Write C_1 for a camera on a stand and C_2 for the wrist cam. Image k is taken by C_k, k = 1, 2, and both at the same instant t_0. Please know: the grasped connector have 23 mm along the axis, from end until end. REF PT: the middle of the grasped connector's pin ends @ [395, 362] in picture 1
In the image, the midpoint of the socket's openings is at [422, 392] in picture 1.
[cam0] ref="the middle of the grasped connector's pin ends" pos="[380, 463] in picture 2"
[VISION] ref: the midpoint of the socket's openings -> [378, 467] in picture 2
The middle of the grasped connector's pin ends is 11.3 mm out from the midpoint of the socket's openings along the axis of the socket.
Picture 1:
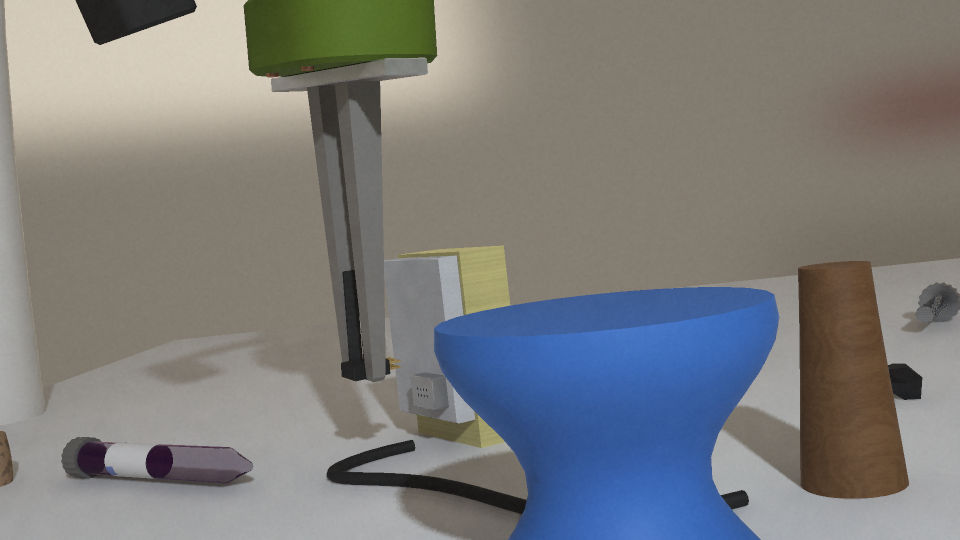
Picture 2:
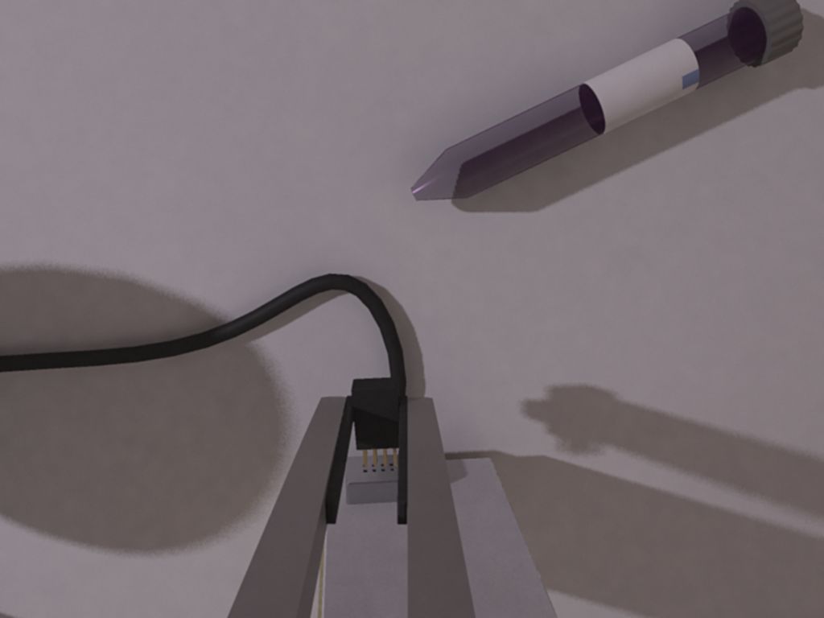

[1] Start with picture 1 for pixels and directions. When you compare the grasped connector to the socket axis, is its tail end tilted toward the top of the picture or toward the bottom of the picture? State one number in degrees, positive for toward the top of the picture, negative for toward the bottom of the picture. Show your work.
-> Leading end at [395, 362]
20 mm back along its center line: [353, 370]
If it were straight, that would be at [352, 370]
The difference has a component of 0.4 px toward the bottom of the picture
At about 2.44 px/mm, that's 0.4 / 2.44 = 0.2 mm
Its tail end leans asin(0.2 / 20) = 1° that way, so its leading end points toward the top of the picture
So: -1

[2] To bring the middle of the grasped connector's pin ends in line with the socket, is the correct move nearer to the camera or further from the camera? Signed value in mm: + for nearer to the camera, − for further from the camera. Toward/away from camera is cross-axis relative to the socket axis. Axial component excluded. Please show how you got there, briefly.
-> Picture 1: leading end at [395, 362], socket at [422, 392]
Picture 2: leading end at [380, 463], socket at [378, 467]
Let g be the gap along the axis, d the offset away from picture 1's camera, and s the offset downward in picture 1
s ≈ -14.9 mm
In picture 1 it looks 8.5 mm out along the axis: 0.88 g + 0.47 d + 0.01 s = 8.5
In picture 2 it looks 0.5 mm across the axis (right is positive): 0.98 d - 0.22 s = 0.5
Solving: g = 11.3 mm, d = -2.8 mm
So: -2.8

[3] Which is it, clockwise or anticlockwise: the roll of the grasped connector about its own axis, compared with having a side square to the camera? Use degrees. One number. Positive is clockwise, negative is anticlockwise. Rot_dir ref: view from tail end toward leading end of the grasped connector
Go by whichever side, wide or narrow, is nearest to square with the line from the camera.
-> 15

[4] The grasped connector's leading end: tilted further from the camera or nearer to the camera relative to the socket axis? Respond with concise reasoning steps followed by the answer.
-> Leading end at [395, 362]
20 mm back along its center line: [353, 370]
If it were straight, that would be at [352, 370]
The difference has a component of 1.2 px nearer to the camera
At about 1.02 px/mm, that's 1.2 / 1.02 = 1.2 mm
Its tail end leans asin(1.2 / 20) = 3° that way, so its leading end points further from the camera
So: further

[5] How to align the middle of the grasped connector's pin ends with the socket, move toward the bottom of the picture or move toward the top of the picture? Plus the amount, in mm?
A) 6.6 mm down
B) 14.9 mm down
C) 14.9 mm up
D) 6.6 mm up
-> B

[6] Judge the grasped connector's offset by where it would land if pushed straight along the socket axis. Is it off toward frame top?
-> Yes

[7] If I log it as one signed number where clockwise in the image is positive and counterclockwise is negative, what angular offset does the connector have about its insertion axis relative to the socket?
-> 6°

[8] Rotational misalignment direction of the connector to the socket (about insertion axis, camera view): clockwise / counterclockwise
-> clockwise
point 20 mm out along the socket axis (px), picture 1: [380, 401]
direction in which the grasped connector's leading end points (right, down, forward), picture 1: [0.80, -0.12, 0.58]
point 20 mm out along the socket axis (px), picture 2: [378, 405]
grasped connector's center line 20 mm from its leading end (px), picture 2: [375, 393]
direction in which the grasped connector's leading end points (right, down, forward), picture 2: [0.05, 0.94, 0.33]
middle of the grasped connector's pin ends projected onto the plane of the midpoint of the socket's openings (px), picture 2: [381, 500]
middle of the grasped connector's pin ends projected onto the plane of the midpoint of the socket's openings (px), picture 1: [418, 357]

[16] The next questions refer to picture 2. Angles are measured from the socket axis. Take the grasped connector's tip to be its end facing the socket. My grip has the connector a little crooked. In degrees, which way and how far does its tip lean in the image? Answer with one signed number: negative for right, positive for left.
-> -3°

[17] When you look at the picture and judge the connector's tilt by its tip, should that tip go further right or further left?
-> The tip should go further left.
